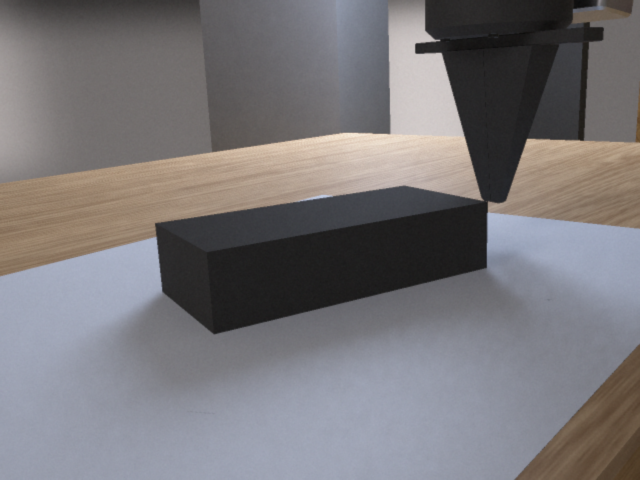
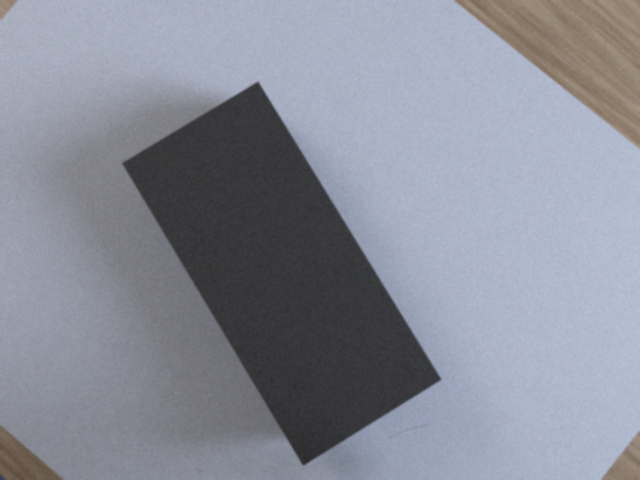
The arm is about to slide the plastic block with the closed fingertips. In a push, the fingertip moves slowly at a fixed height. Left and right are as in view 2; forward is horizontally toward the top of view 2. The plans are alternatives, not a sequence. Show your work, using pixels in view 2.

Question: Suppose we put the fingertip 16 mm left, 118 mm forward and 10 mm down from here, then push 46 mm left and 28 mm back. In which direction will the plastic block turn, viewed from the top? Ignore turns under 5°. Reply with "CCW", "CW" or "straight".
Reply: Center of mass: (283, 269)
Path: (395, 200) to (287, 266)
The line of the push goes through the center of mass.
That leaves almost no lever to turn it.
Answer: straight

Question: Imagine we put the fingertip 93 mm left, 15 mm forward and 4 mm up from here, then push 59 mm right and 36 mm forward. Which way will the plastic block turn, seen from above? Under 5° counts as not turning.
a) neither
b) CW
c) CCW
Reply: Center of mass: (283, 269)
Path: (204, 460) to (353, 367)
Looking along the push, its line passes 48 mm right of the center of mass.
Pushing on the right turns it counterclockwise.
Answer: c

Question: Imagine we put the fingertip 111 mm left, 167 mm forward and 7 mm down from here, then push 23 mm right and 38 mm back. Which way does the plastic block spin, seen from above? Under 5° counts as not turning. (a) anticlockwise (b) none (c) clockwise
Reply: Center of mass: (283, 269)
Path: (172, 87) to (226, 176)
The line of the push goes through the center of mass.
That leaves almost no lever to turn it.
Answer: b

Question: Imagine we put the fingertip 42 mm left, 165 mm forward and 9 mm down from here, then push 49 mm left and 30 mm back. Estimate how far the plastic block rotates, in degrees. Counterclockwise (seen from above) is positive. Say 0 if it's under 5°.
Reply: Center of mass: (283, 269)
Path: (333, 91) to (218, 161)
Looking along the push, its line passes 54 mm right of the center of mass.
Pushing on the right turns it counterclockwise.
Answer: 26

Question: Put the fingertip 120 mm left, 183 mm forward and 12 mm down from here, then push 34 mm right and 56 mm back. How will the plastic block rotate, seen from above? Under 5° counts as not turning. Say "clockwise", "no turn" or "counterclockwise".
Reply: Center of mass: (283, 269)
Path: (155, 54) to (232, 182)
The line of the push goes through the center of mass.
That leaves almost no lever to turn it.
Answer: no turn
